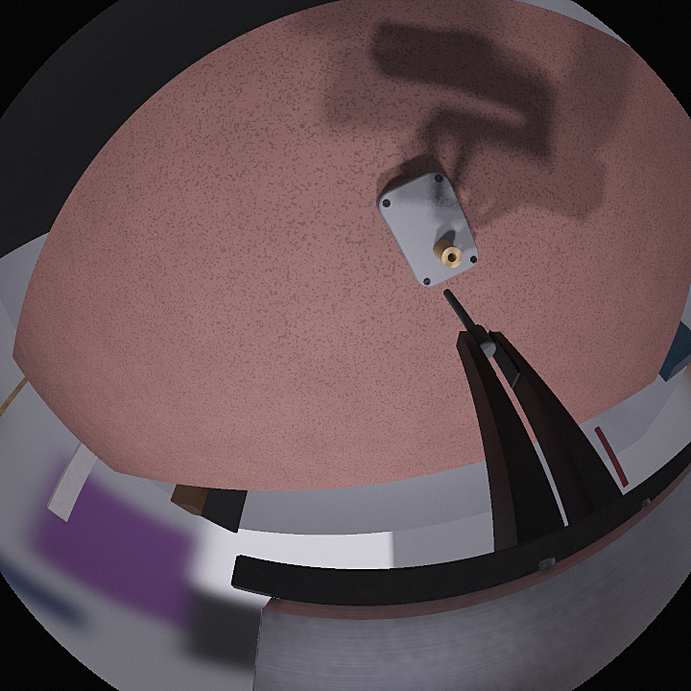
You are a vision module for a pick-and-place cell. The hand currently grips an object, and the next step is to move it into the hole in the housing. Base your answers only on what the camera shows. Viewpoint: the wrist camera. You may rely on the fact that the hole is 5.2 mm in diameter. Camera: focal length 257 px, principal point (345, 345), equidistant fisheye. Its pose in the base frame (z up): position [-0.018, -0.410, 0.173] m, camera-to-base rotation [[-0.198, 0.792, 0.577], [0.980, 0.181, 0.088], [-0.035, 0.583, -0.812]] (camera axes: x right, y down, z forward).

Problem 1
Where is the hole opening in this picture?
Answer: (452, 257)

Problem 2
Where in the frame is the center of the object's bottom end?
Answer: (447, 292)

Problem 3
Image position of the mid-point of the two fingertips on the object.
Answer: (477, 337)

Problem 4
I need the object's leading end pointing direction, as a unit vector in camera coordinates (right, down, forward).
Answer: [0.03, -0.59, 0.81]

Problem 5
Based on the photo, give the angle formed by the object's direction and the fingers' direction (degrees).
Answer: 1 degree

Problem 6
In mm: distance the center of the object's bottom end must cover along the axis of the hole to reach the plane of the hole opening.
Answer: 9.4 mm

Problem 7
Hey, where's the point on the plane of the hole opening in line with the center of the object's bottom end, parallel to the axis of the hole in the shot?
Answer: (442, 285)

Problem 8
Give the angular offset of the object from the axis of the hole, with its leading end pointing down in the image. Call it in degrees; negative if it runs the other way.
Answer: 0

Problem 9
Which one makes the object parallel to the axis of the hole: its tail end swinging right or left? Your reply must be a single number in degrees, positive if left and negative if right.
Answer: 0

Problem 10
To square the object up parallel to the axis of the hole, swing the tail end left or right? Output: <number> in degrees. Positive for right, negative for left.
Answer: 0

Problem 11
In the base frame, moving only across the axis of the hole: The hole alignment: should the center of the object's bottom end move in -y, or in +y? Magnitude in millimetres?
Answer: -y, 0.2 mm

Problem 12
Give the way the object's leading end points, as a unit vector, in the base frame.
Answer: [-0.01, -0.01, -1.00]

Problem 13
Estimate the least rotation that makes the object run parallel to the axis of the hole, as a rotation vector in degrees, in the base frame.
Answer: [1, 0, 0]

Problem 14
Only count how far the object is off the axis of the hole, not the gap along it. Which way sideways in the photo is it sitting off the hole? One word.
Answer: left

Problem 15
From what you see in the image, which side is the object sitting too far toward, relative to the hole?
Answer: The left

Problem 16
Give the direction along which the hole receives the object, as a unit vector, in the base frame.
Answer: [0.00, 0.00, -1.00]

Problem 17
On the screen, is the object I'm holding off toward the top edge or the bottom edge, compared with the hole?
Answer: bottom

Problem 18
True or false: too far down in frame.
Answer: True
